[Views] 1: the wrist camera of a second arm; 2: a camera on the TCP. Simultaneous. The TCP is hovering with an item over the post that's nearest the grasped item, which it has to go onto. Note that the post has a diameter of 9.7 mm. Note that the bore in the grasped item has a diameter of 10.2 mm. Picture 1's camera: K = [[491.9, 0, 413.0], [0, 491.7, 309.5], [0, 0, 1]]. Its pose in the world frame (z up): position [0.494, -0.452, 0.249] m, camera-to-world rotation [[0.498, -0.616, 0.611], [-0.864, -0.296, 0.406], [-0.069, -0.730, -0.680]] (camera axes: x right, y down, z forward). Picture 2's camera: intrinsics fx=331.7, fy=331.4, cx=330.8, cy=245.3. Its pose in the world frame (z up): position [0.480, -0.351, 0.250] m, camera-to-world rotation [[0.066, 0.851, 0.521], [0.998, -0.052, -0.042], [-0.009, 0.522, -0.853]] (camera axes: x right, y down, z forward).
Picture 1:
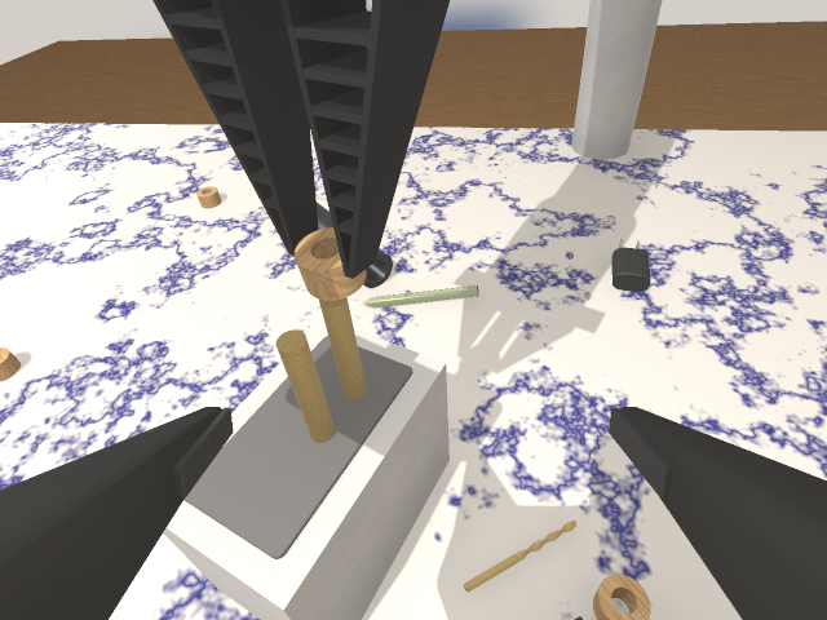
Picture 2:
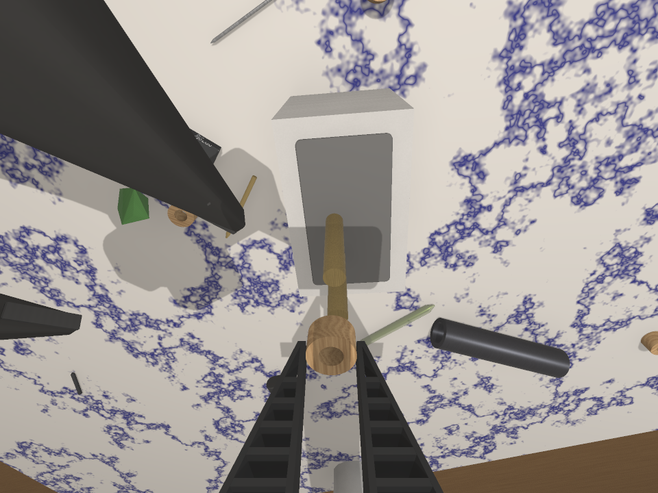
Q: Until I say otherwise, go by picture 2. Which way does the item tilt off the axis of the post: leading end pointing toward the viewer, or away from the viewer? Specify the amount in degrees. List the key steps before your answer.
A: Leading end at [331, 333]
10 mm back along its center line: [331, 350]
If it were straight, that would be at [331, 352]
The difference has a component of 1.7 px toward the viewer
At about 1.67 px/mm, that's 1.7 / 1.67 = 1.0 mm
Its rear end leans asin(1.0 / 10) = 6° that way, so its leading end points away from the viewer
Final answer: 6° away
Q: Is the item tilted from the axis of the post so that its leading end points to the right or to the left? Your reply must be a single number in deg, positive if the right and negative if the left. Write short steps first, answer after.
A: Leading end at [331, 333]
10 mm back along its center line: [331, 350]
If it were straight, that would be at [331, 352]
The difference has a component of 0.2 px to the left
At about 2.43 px/mm, that's 0.2 / 2.43 = 0.1 mm
Its rear end leans asin(0.1 / 10) = 1° that way, so its leading end points to the right
Final answer: 1
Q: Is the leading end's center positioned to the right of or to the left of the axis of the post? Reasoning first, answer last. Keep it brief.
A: Leading end at [331, 333], post at [337, 317]
Gap along the axis ≈ 9.0 mm
Pushed straight on, it lands at [331, 319]
Its miss has a component of 5.8 px to the left
Scale that way ≈ 2.17 px/mm
Offset = 5.8 / 2.17 = 2.7 mm
Final answer: Left
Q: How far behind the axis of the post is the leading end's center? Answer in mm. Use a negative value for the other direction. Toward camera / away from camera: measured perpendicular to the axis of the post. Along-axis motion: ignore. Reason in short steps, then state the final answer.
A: Picture 2: leading end at [331, 333], post at [337, 317]
Picture 1: leading end at [336, 278], post at [332, 298]
Let g be the gap along the axis, d the offset away from picture 2's camera, and s the offset to the right in picture 2
s ≈ -2.7 mm
In picture 2 it looks 7.0 mm out along the axis: 0.69 g + 0.72 d + 0.01 s = 7.0
In picture 1 it looks 2.6 mm across the axis (right is positive): 0.76 d - 0.66 s = 2.6
Solving: g = 9.1 mm, d = 1.1 mm
Final answer: 1.1
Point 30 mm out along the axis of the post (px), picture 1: [315, 225]
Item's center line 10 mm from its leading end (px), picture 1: [329, 256]
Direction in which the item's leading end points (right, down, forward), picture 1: [0.12, 0.66, 0.74]
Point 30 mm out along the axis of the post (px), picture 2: [338, 372]
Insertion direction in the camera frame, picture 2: [0.01, -0.52, 0.85]
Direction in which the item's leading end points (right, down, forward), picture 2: [0.02, -0.43, 0.90]
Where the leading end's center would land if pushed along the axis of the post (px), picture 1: [340, 298]
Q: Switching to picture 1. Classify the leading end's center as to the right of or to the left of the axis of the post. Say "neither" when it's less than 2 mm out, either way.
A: Right
